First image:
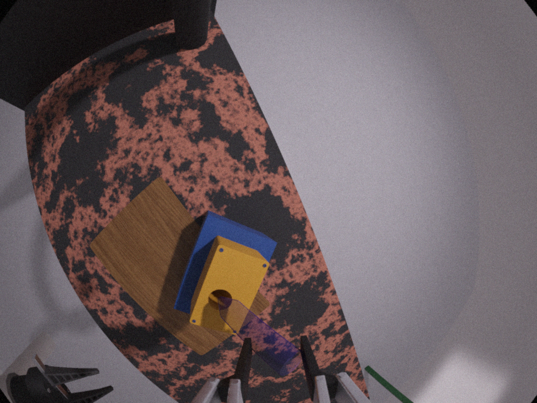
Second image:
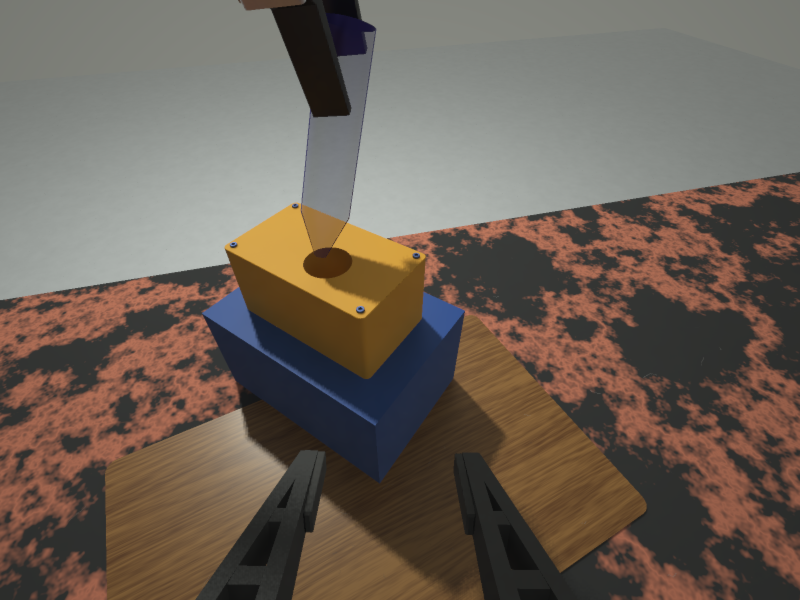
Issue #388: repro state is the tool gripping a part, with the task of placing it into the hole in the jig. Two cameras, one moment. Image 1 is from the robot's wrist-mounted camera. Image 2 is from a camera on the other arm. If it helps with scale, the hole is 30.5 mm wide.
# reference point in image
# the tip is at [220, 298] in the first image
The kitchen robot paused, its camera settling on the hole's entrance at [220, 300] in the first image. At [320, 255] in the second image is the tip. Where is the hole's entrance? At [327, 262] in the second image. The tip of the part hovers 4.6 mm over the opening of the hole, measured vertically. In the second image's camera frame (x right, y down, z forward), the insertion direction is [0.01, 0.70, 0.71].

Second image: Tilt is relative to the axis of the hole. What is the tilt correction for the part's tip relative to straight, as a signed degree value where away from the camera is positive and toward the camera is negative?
+19°

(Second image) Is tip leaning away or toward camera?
toward

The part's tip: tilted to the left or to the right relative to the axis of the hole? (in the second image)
Left

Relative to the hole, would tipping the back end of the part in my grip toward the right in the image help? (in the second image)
No
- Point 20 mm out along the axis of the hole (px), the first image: [221, 308]
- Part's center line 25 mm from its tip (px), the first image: [230, 309]
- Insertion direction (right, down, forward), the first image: [-0.30, -0.05, 0.95]
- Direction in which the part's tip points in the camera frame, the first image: [-0.65, -0.16, 0.74]
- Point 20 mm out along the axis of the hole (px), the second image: [323, 235]
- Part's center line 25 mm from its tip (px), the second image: [325, 215]
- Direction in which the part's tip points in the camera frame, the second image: [-0.18, 0.90, 0.39]
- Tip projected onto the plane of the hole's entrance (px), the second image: [321, 261]
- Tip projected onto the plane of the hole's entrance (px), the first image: [219, 297]

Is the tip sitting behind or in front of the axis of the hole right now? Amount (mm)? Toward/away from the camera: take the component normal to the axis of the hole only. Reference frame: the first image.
4.1 mm in front

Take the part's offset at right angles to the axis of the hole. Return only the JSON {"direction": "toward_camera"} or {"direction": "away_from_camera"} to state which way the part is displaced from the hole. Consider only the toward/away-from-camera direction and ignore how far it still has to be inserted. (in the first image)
{"direction": "toward_camera"}
